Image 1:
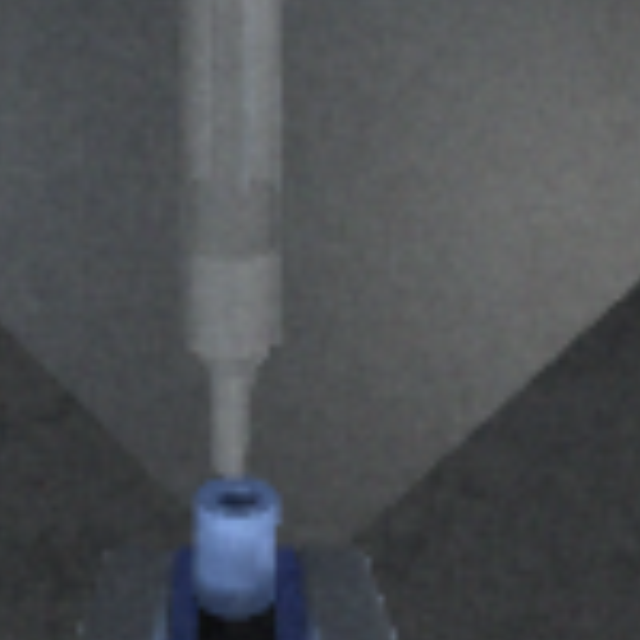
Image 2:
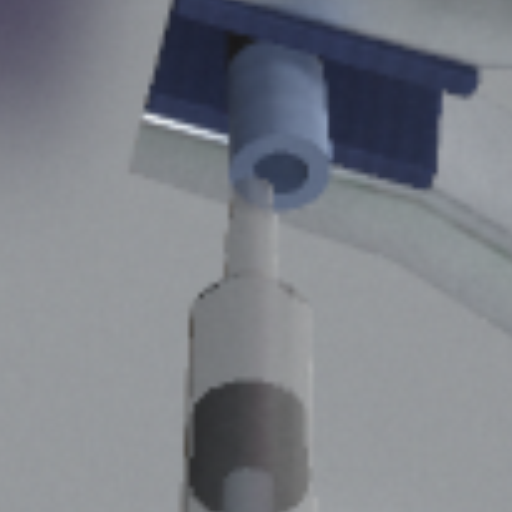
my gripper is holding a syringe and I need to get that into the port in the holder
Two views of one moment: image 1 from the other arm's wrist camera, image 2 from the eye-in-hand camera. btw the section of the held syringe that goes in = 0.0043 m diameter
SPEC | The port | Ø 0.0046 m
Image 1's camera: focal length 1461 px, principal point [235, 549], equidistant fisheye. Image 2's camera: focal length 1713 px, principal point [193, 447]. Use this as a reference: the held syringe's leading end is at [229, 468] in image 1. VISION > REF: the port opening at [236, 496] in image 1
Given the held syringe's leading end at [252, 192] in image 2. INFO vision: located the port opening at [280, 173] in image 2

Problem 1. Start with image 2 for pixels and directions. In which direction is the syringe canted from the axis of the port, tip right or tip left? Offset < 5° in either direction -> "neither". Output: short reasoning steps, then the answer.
Tip at [252, 192]
20 mm back along its center line: [249, 380]
If it were straight, that would be at [259, 382]
The difference has a component of 9.9 px left
At about 13.84 px/mm, that's 9.9 / 13.84 = 0.7 mm
Its rear end leans asin(0.7 / 20) = 2° that way, so its tip points right
Final answer: neither
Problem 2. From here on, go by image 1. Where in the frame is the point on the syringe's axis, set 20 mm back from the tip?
[230, 281]
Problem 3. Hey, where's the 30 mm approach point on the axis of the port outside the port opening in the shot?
[237, 212]
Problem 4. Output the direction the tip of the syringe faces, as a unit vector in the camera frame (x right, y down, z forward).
[-0.01, 0.86, 0.50]
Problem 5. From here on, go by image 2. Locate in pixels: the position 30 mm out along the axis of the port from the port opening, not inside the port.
[297, 468]
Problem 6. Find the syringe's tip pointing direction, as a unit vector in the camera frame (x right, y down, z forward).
[0.03, -0.77, 0.63]
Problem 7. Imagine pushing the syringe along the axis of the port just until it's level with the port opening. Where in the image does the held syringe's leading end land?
[251, 175]
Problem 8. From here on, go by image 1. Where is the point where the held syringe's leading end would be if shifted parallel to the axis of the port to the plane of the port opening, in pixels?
[229, 485]
